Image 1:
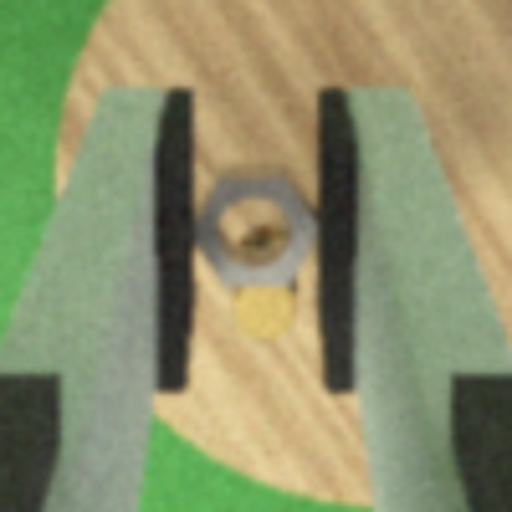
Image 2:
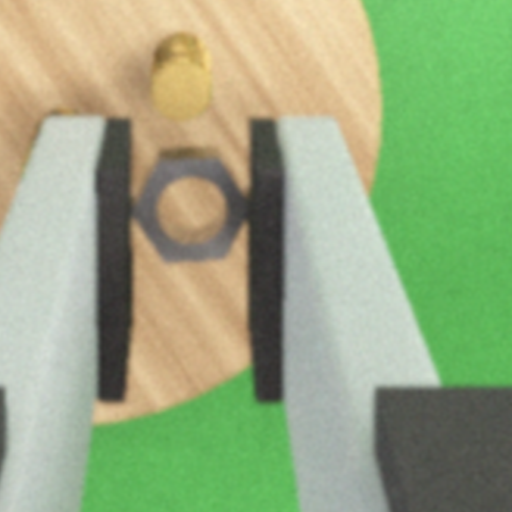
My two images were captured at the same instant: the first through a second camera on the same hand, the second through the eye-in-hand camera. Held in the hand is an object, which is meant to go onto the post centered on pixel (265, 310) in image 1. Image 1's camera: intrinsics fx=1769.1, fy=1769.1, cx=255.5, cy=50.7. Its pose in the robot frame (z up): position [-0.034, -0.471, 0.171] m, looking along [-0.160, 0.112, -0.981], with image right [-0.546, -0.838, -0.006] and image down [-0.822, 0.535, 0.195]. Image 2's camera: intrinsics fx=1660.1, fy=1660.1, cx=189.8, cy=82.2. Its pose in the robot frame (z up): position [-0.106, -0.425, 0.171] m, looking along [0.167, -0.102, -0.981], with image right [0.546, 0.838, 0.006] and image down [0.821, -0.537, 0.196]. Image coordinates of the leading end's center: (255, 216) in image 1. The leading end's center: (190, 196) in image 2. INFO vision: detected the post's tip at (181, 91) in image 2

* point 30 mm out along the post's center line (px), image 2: (181, 171)
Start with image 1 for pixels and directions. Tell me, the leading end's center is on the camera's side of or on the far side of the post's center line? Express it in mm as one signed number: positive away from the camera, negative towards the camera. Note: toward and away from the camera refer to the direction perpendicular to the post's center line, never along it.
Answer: -9
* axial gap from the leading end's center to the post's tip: 2 mm
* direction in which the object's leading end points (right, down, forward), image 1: [0.02, -0.19, 0.98]
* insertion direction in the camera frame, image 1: [0.01, -0.20, 0.98]
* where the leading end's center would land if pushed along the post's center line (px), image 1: (255, 209)
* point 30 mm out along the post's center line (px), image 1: (264, 448)
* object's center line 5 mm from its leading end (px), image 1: (254, 232)
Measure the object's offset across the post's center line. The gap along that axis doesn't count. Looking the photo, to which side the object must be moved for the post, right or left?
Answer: Right
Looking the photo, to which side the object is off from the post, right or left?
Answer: Left
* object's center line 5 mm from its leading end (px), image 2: (191, 210)
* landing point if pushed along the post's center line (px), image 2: (190, 190)
